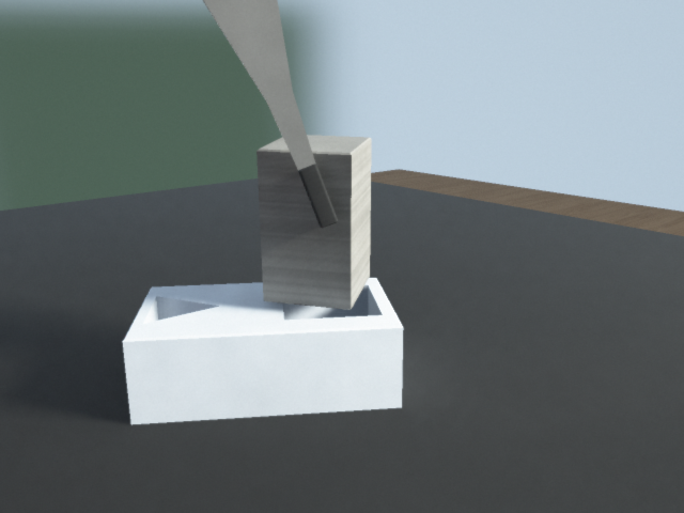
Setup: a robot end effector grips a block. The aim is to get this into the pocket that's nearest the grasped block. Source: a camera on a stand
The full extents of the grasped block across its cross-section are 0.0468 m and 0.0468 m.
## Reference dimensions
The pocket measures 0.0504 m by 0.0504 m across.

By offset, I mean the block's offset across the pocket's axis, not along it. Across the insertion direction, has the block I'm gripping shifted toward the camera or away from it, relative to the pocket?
It has shifted away from the camera.
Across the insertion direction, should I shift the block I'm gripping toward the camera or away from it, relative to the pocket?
I should shift it toward the camera.
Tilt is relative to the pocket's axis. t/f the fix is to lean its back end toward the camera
false
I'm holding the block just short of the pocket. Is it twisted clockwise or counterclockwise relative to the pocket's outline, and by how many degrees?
Clockwise, 20 degrees.
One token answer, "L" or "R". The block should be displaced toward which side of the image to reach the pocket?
R
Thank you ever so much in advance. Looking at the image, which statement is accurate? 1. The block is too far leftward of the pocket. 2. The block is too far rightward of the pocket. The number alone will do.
1
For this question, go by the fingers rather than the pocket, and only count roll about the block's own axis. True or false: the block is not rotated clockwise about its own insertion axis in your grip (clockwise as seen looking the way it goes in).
False
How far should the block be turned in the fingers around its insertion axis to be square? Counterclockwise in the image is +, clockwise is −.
20°
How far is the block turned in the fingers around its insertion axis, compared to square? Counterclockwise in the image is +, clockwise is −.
-20°
